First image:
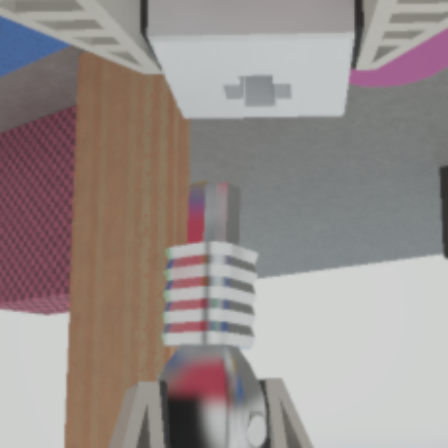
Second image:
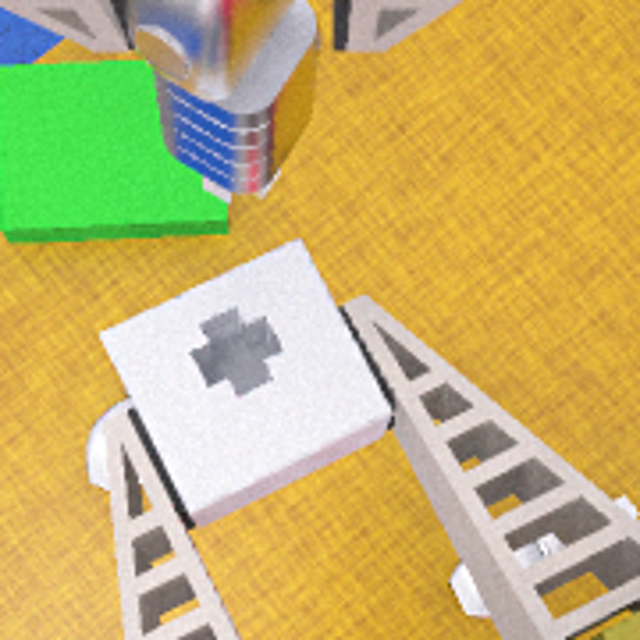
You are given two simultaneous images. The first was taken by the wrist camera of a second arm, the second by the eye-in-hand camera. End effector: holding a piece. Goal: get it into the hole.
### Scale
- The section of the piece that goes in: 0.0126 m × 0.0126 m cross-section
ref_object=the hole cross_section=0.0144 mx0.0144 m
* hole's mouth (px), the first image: (257, 92)
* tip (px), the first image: (214, 188)
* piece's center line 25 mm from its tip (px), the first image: (210, 286)
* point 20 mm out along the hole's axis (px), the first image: (257, 180)
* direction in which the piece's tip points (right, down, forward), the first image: [0.02, -0.99, 0.15]
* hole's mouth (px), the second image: (236, 351)
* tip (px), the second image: (238, 166)
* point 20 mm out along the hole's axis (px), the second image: (231, 316)
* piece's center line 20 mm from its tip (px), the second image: (237, 109)
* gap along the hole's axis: 13.9 mm
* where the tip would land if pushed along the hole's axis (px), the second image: (241, 200)
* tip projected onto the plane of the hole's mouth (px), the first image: (215, 136)
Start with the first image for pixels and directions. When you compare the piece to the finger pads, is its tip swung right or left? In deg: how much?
4° right
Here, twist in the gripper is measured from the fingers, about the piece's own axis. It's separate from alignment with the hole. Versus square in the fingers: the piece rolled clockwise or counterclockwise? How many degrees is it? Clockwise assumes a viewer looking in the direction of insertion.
31° clockwise
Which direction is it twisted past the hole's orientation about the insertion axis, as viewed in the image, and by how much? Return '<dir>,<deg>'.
counterclockwise,31
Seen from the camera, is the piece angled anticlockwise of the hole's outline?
Yes
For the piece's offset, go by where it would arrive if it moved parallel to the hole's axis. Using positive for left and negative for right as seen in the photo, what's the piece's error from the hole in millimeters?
+10.0 mm
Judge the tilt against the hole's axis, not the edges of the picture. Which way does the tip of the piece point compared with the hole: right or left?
Right
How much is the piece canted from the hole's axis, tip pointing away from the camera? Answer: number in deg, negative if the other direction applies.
1
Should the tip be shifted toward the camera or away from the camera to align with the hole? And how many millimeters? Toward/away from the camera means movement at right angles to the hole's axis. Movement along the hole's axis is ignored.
25.0 mm toward
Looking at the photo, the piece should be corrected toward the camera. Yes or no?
Yes
